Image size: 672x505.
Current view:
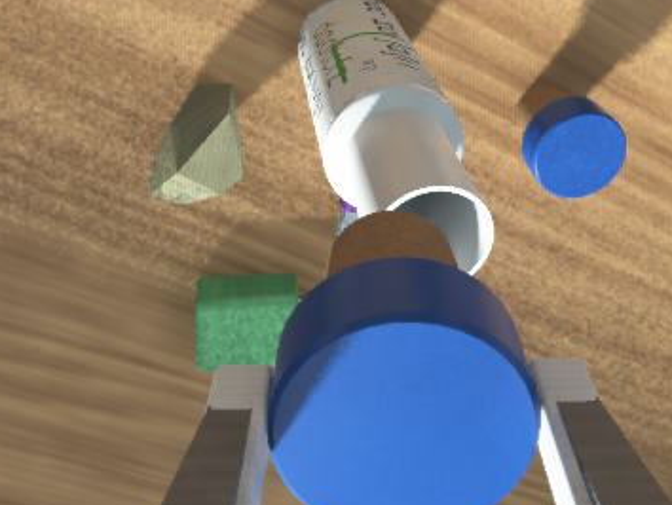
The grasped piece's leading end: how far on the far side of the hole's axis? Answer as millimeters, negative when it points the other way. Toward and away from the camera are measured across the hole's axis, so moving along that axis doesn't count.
-21

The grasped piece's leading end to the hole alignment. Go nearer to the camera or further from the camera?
further

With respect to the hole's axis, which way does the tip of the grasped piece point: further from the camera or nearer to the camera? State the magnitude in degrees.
further, 7°

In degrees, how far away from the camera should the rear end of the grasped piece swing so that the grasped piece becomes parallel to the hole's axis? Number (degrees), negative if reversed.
+7

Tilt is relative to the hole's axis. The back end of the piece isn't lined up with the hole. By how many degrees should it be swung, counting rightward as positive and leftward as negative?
+7°

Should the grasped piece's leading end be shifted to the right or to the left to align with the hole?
right

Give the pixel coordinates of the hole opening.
x=432, y=241

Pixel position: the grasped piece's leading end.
x=390, y=267

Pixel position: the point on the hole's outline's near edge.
x=416, y=195

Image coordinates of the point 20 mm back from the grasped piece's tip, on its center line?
x=396, y=334

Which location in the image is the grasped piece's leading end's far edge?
x=409, y=318

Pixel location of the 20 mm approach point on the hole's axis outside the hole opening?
x=455, y=296

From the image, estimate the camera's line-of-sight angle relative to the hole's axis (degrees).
38°

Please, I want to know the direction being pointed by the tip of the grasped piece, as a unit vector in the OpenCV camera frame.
[-0.03, -0.29, 0.96]

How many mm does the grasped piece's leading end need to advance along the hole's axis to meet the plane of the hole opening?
30 mm

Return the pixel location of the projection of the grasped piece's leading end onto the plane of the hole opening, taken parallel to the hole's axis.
x=364, y=183
